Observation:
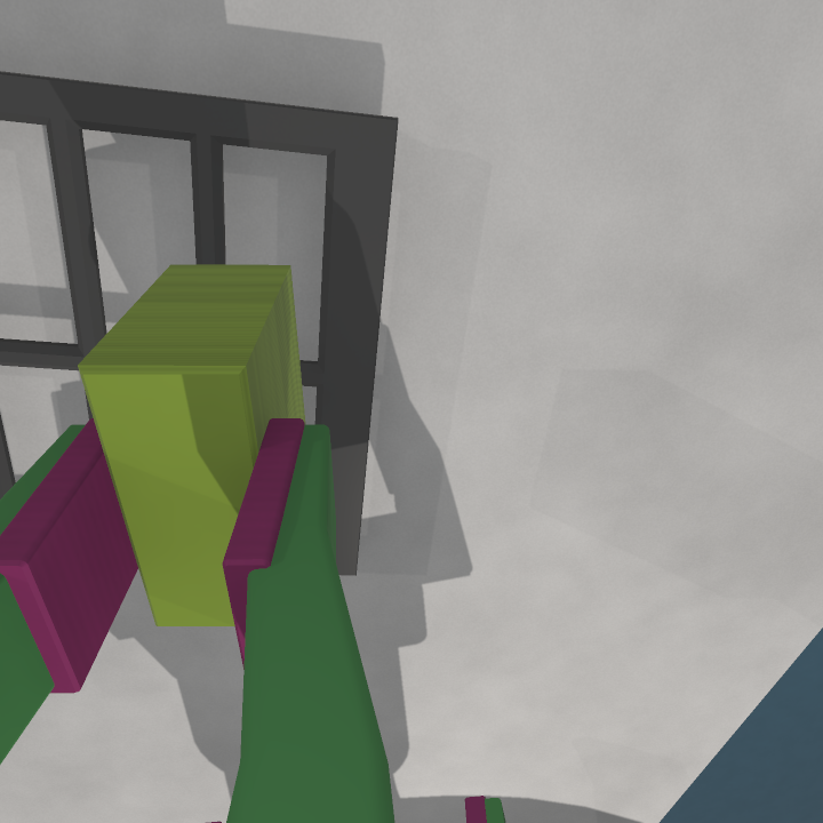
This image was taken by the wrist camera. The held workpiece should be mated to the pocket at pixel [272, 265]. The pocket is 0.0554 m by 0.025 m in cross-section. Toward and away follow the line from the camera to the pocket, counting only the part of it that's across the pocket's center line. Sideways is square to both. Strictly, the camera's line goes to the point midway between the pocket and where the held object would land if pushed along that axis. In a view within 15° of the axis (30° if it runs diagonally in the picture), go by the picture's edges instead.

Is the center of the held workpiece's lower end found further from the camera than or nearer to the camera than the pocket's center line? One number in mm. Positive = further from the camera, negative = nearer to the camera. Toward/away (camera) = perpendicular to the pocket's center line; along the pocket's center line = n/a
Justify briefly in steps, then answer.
Leading end at (249, 382), pocket at (272, 265)
Gap along the axis ≈ 37.3 mm
Pushed straight in, it lands at (270, 321)
Its miss has a component of 52.6 px further from the camera
Scale that way ≈ 3.59 px/mm
Offset = 52.6 / 3.59 = 14.7 mm
Answer: 14.7
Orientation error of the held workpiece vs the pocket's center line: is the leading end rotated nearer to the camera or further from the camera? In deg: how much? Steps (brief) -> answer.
If it were straight, the held workpiece would be seen about 28° from end-on
It's seen about 32° from end-on
Its rear end leans 32 - 28 = 4° further from the camera, so its leading end points nearer to the camera
Answer: Nearer, 4 deg
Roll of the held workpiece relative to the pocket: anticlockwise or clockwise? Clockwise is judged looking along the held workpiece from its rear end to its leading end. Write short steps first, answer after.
Across its leading end, its midline runs from (199, 382) to (298, 382)
Matched to the pocket, that would run from (199, 378) to (298, 387)
So it's rolled about 6° anticlockwise
Answer: Anticlockwise
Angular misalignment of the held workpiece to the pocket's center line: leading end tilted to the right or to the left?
Right
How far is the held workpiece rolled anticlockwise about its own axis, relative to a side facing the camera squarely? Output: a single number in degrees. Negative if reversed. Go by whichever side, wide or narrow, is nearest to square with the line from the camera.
26
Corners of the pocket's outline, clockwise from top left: (219, 145), (326, 156), (317, 367), (225, 360)
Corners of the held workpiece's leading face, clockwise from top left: (177, 267), (287, 267), (307, 477), (217, 477)
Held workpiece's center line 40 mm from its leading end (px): (199, 501)
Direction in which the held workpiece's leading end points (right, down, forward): [-0.01, -0.53, 0.85]
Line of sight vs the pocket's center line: 18 deg
